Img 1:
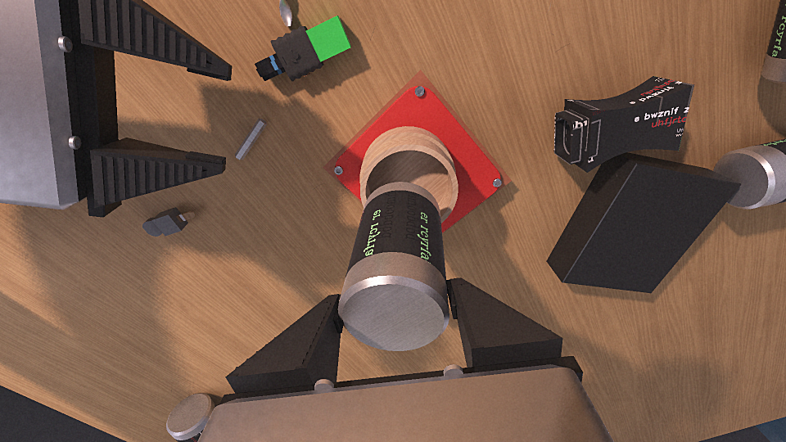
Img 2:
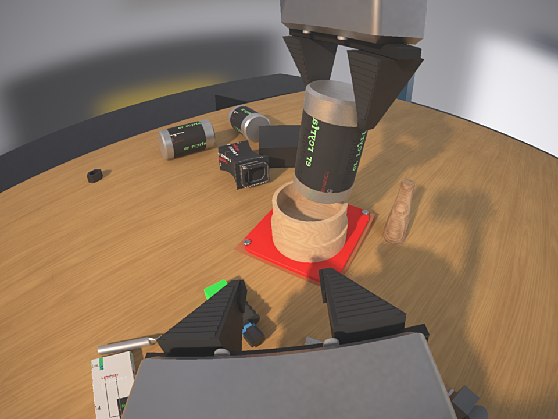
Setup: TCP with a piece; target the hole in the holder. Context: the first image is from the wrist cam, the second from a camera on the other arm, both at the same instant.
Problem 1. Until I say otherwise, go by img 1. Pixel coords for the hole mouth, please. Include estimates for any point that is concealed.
x=409, y=192
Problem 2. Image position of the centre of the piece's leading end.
x=401, y=213
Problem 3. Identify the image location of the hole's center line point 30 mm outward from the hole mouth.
x=411, y=217
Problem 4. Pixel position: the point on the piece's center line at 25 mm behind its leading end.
x=399, y=242
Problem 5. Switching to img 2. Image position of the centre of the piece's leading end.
x=321, y=186
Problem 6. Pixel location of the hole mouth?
x=310, y=199
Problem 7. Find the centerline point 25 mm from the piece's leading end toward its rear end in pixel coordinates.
x=328, y=156
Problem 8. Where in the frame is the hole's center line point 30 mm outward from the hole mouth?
x=310, y=163
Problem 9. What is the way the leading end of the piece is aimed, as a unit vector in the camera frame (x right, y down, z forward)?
[-0.09, 0.74, 0.67]
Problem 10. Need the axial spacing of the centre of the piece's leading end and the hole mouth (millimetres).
12
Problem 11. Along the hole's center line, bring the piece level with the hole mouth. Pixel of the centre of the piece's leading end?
x=321, y=200
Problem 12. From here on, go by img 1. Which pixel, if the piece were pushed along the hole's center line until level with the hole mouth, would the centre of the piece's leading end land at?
x=401, y=204
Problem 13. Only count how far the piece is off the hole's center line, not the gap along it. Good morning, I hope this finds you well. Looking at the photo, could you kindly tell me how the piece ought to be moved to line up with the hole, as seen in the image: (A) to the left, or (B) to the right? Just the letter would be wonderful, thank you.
B
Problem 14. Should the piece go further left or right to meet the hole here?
right
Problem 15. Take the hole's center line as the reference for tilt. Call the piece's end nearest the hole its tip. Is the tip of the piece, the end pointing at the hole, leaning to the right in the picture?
Yes
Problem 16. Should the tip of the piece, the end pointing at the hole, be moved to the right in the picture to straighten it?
No
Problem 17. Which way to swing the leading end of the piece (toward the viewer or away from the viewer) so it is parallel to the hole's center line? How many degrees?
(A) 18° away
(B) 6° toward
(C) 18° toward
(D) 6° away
D
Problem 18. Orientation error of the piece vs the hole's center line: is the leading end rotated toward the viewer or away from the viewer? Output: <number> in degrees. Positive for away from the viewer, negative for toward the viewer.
-6
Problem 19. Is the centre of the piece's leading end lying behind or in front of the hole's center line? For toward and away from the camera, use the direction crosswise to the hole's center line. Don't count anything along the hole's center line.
behind
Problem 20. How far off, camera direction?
7 mm too far from the camera.
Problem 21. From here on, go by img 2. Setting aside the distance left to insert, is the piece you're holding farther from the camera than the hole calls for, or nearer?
Nearer
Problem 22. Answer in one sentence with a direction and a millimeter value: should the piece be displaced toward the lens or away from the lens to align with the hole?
It should be displaced 1 mm away from the lens.
